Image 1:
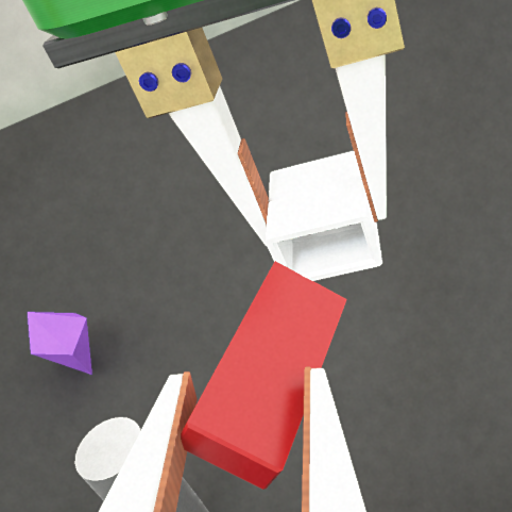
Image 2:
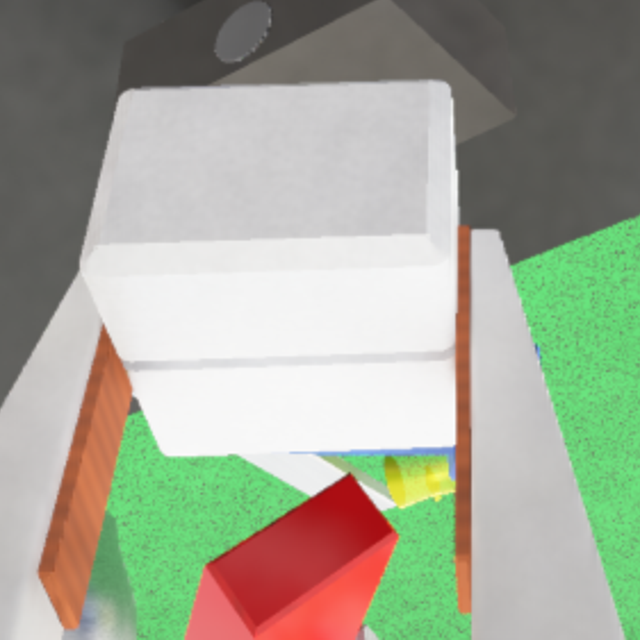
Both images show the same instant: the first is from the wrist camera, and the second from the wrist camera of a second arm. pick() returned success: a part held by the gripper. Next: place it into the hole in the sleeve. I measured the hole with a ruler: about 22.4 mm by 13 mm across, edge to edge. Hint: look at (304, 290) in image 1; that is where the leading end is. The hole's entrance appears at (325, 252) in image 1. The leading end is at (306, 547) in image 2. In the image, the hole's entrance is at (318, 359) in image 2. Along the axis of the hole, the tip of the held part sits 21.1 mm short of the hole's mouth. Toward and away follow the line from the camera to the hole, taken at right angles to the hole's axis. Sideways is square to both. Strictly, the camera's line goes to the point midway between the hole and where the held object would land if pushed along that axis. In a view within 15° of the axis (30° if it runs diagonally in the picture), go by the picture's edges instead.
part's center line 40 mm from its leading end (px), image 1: (235, 439)
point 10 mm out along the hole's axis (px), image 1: (326, 279)
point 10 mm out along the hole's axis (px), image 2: (329, 408)
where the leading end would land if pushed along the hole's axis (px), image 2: (278, 455)
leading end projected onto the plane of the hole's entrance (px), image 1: (304, 229)

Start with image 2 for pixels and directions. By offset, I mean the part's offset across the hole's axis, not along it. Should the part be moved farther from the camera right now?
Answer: Yes

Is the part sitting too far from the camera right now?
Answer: No

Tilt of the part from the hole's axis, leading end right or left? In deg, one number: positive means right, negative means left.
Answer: 18

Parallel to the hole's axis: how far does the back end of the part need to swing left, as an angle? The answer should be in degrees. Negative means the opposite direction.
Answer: -18

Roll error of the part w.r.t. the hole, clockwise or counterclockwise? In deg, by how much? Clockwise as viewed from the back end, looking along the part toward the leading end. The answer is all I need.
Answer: clockwise, 40 deg

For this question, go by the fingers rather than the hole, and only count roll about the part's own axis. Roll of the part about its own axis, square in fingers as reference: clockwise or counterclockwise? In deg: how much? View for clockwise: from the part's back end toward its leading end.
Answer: clockwise, 27 deg

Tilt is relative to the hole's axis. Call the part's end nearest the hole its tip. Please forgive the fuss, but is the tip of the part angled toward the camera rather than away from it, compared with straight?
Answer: No

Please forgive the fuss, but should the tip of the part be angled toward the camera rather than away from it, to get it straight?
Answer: Yes
